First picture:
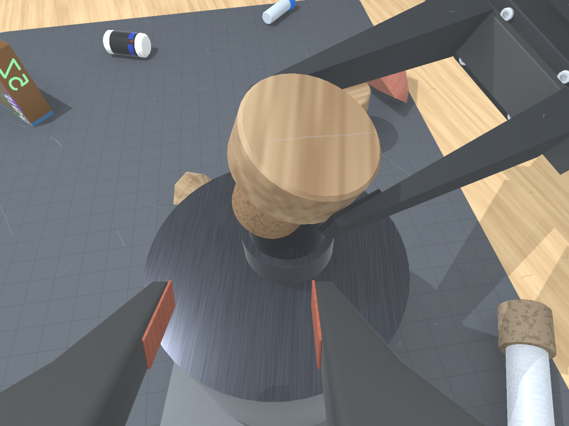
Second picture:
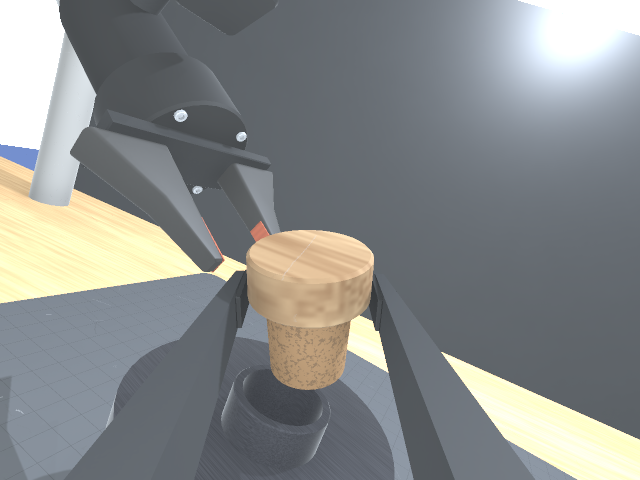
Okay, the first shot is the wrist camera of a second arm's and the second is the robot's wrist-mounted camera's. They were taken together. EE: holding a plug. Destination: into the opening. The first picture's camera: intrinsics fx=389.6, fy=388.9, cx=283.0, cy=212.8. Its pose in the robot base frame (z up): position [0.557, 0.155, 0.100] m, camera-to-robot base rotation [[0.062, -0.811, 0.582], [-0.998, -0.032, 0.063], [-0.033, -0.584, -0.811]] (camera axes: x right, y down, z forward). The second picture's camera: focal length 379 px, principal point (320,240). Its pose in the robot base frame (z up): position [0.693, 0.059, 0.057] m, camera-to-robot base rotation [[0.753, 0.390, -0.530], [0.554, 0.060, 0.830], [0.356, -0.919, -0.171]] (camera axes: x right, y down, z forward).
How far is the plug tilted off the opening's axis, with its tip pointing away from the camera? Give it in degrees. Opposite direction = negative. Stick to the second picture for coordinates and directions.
14
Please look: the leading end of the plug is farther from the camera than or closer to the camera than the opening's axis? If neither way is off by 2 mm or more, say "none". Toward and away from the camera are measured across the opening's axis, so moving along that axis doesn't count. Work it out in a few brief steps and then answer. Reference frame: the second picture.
The second picture: tip at (307,362), opening at (283,394)
The first picture: tip at (268,204), opening at (287,225)
Let g be the gap along the axis, d the offset away from the second picture's camera, and s the offset to the right in the second picture
s ≈ 3.6 mm
In the second picture it looks 12.5 mm out along the axis: 0.84 g + 0.53 d - 0.01 s = 12.5
In the first picture it looks -6.1 mm across the axis (right is positive): -0.92 d - 0.39 s = -6.1
Solving: g = 11.7 mm, d = 5.1 mm
Answer: farther
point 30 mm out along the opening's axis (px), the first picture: (285,169)
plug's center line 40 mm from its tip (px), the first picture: (311,135)
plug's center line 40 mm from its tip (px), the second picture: (310,256)
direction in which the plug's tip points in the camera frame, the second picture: [-0.03, 0.93, 0.37]
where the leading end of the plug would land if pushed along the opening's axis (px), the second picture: (296,391)
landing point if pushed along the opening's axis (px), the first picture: (270,223)
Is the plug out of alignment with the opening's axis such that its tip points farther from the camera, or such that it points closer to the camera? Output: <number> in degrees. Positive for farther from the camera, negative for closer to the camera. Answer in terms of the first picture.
11
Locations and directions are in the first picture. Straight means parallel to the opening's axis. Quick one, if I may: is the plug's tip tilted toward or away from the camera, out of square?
Away
